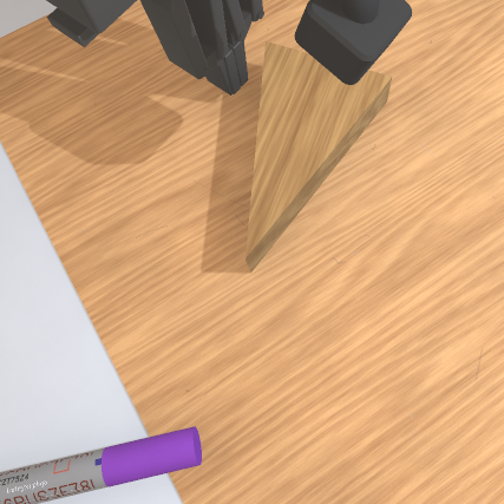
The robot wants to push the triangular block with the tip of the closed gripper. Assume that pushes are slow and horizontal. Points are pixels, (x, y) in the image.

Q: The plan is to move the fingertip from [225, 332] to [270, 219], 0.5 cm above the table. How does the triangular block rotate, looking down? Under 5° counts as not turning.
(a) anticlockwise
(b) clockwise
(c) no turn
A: c
